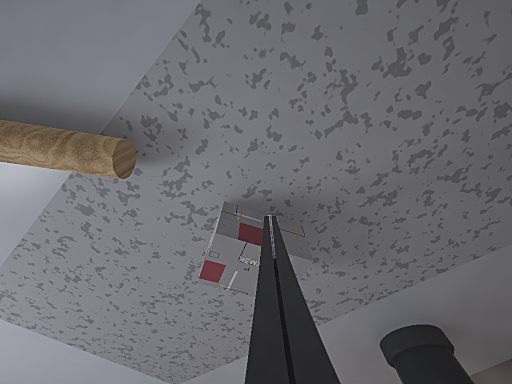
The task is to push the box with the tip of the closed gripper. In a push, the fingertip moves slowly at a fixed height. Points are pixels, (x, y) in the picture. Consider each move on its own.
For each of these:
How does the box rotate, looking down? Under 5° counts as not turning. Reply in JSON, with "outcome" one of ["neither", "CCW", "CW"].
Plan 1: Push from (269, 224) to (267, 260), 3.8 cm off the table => {"outcome": "CW"}
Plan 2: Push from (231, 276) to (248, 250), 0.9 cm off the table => {"outcome": "neither"}
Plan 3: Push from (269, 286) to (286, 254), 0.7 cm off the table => {"outcome": "CCW"}
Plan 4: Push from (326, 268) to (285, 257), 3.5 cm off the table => {"outcome": "CCW"}
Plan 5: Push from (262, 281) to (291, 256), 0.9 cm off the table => {"outcome": "CCW"}
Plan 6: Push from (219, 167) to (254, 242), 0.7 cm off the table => {"outcome": "CCW"}
